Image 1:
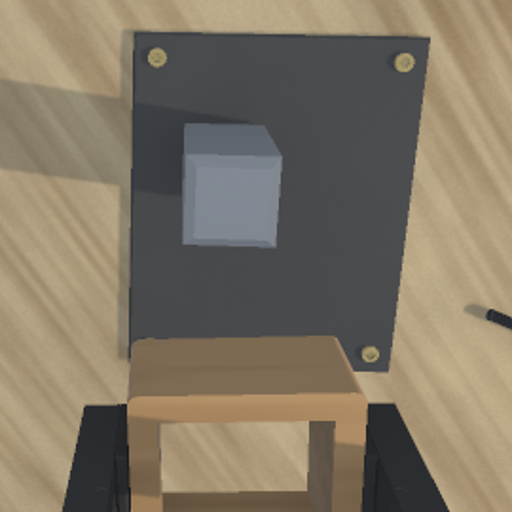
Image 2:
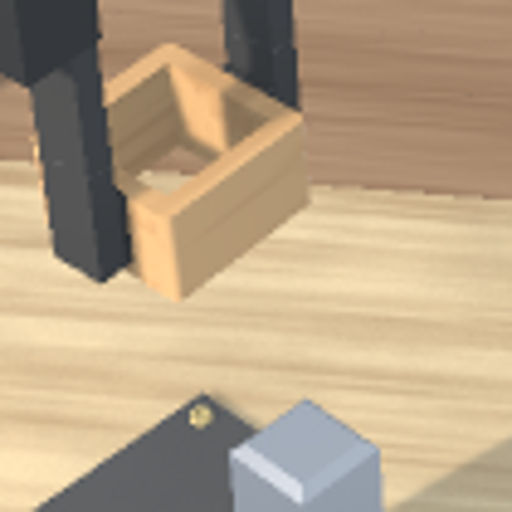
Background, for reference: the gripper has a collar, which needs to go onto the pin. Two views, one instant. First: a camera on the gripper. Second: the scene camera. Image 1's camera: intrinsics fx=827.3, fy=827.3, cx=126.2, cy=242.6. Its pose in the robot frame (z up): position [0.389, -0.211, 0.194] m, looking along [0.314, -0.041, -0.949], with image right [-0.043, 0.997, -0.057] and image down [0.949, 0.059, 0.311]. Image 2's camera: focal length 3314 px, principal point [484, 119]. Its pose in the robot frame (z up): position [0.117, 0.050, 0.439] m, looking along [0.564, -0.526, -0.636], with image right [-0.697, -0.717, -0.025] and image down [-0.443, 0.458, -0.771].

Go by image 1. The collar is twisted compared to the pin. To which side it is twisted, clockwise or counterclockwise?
Counterclockwise

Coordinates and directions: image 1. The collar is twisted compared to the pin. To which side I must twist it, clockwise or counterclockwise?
Clockwise

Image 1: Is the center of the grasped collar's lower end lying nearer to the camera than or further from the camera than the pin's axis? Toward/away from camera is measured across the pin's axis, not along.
further

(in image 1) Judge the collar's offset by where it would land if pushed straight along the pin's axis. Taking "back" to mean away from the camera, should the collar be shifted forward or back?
forward
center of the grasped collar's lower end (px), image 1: [234, 428]
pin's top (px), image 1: [232, 204]
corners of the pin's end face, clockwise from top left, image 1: [196, 167], [272, 169], [266, 240], [193, 238]
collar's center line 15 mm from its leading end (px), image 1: [243, 482]
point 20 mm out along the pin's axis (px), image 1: [239, 236]
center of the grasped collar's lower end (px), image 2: [179, 211]
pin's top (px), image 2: [303, 442]
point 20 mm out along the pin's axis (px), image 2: [296, 356]
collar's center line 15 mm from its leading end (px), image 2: [169, 144]
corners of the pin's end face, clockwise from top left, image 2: [244, 444], [305, 400], [362, 440], [302, 484]
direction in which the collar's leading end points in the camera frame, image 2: [0.04, 0.76, 0.65]
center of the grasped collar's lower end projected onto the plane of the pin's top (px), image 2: [196, 364]
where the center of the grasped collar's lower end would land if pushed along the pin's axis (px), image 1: [222, 336]
